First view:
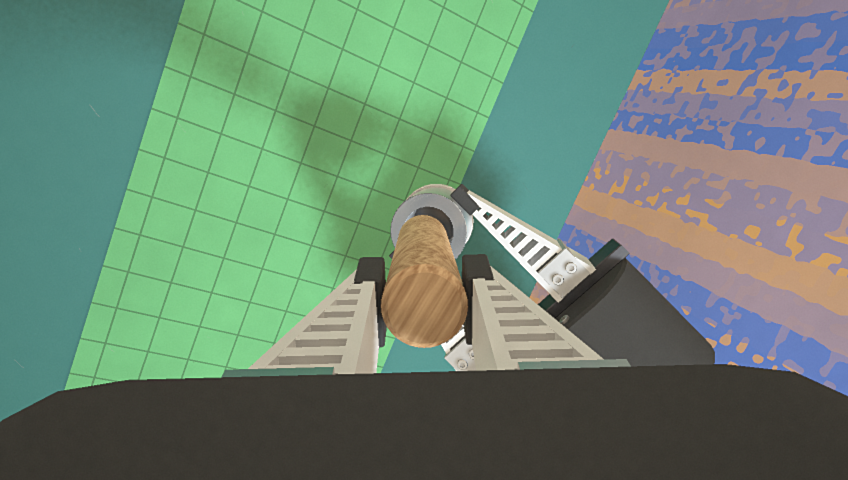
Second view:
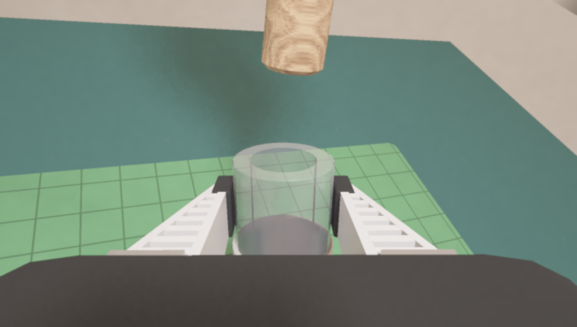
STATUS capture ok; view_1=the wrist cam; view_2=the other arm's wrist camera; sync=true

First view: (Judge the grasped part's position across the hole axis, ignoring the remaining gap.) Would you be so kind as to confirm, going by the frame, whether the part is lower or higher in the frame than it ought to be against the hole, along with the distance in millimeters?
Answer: Higher, 2.2 mm

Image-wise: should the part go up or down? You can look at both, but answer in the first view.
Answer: Down

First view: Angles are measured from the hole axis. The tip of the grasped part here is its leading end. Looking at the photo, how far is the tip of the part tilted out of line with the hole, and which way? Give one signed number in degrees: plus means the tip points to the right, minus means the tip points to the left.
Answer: -8°

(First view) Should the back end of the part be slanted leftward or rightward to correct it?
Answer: It should be slanted leftward.
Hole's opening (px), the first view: (428, 231)
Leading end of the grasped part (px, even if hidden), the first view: (422, 238)
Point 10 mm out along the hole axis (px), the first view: (425, 235)
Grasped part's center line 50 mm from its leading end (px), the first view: (423, 264)
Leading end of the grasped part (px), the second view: (291, 68)
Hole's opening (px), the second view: (283, 159)
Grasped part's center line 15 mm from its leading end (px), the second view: (297, 19)
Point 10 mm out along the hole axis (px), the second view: (283, 131)
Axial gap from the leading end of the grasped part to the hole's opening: 31.0 mm
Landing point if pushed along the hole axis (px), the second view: (290, 158)
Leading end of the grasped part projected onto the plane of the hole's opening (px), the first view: (431, 227)
